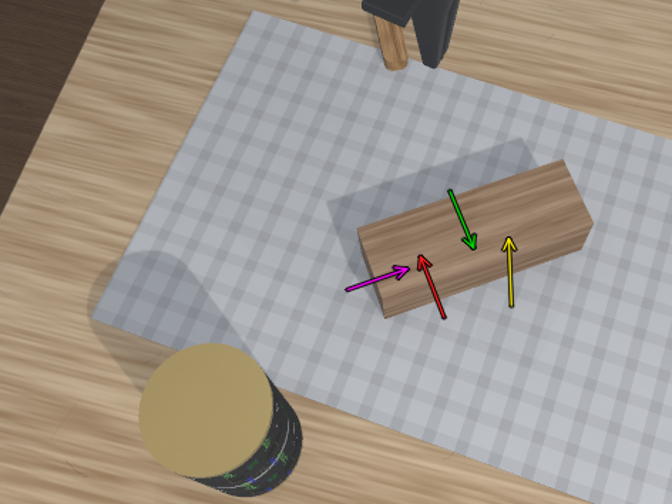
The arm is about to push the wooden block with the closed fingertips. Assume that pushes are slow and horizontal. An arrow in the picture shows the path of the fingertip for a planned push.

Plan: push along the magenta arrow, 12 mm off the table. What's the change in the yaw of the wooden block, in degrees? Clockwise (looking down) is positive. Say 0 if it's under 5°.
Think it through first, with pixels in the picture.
The push goes from (347, 289) to (406, 269).
In the picture, it goes mostly right.
The center of mass is at (473, 239). Projected to the push's height, it's at (472, 246).
The push's line passes through the center of mass.
Pushing right, through the center of mass, slides it with almost no turn.
Answer: 0
